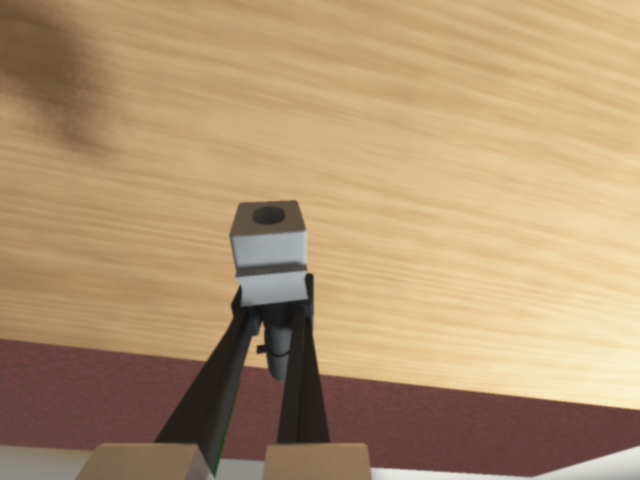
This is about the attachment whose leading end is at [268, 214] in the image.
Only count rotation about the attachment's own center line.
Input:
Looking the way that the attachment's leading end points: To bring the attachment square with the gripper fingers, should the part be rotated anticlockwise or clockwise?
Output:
Anticlockwise
